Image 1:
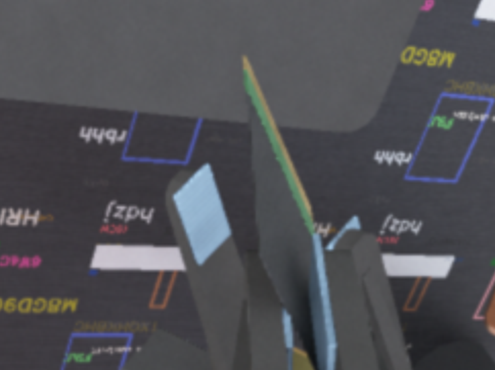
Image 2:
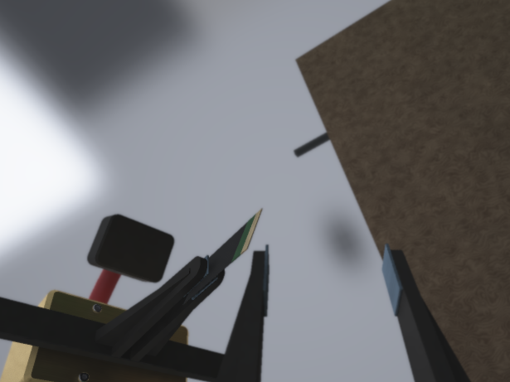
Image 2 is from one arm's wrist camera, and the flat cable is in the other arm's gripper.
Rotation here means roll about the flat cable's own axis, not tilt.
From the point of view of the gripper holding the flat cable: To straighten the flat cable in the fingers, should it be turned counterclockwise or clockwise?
Clockwise
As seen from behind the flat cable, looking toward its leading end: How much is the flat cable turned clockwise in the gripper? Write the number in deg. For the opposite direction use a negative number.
-21
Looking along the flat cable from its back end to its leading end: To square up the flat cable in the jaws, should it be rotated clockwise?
Yes
